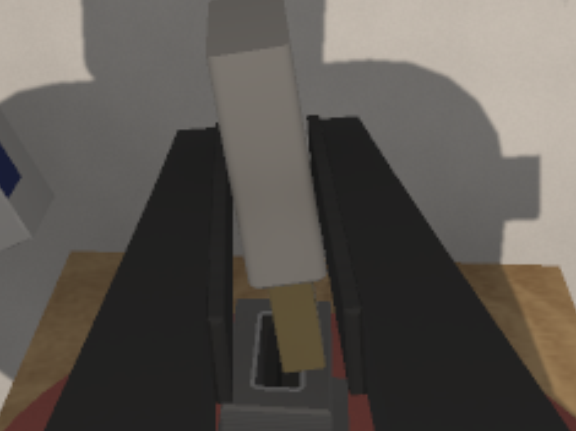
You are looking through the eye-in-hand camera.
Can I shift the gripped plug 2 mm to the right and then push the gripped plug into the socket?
No. That move goes the wrong way. Tilt the gripped plug's back end 7 deg to the right, pivoting on its tip. Twist it 5 deg clockwise, as seen from its back end. Move the gripped plug 2 mm to the left. Then guide it straight in.
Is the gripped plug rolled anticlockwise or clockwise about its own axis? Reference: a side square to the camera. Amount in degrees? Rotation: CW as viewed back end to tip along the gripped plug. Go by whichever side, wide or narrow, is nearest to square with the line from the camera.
Clockwise, 2 deg
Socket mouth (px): (280, 349)
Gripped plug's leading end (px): (300, 335)
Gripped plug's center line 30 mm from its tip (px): (258, 88)
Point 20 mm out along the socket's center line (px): (276, 190)
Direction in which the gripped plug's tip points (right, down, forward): [0.18, 0.93, 0.32]
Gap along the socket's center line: 2 mm
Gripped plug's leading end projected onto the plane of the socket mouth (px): (301, 350)
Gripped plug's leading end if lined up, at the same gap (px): (279, 333)
